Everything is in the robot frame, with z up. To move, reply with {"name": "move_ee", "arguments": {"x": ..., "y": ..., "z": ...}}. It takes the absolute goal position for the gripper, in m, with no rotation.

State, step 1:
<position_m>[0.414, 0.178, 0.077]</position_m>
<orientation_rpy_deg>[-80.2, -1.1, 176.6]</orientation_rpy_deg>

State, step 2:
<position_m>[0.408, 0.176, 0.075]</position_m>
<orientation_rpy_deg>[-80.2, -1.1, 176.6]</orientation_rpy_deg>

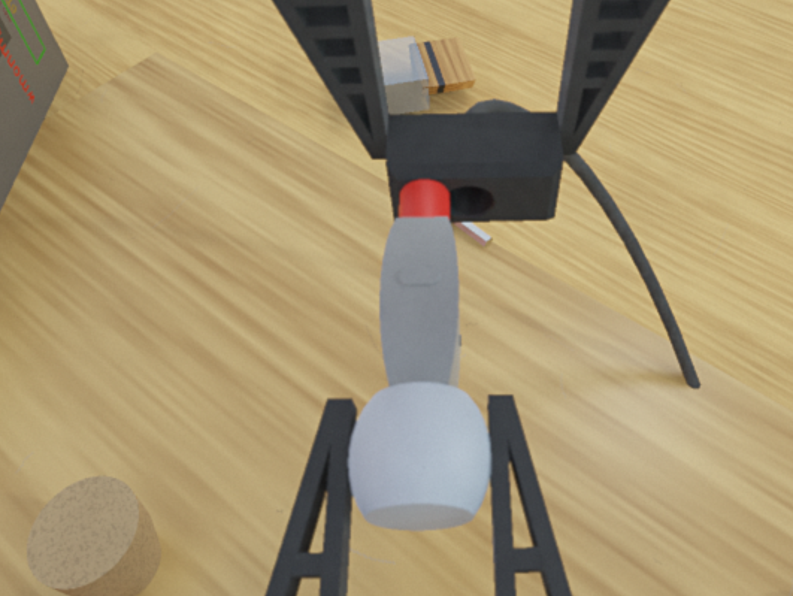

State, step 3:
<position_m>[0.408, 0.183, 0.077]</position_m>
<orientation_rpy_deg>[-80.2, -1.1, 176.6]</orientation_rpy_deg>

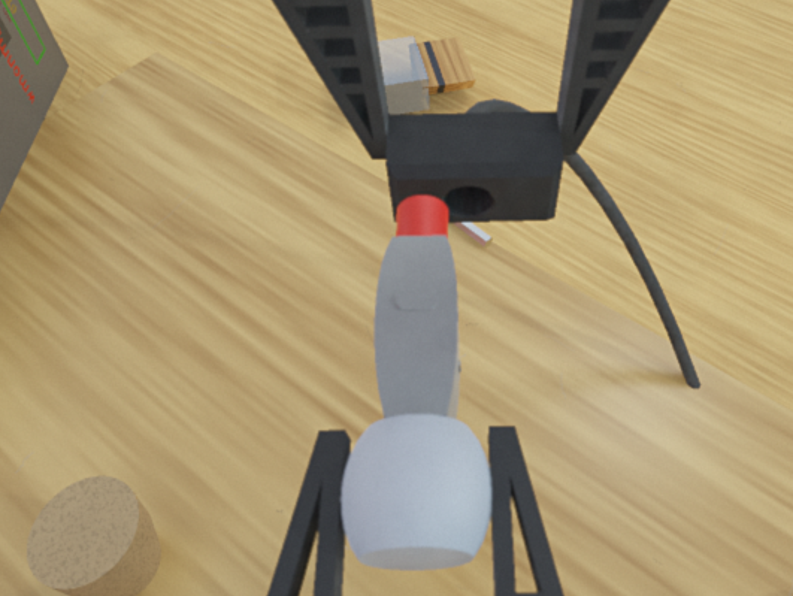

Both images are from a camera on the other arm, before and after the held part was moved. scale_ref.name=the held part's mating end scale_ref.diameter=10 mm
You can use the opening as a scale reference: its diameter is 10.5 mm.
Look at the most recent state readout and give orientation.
[-80.2, -1.1, 176.6]
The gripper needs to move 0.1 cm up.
{"name": "move_ee", "arguments": {"x": 0.408, "y": 0.183, "z": 0.078}}
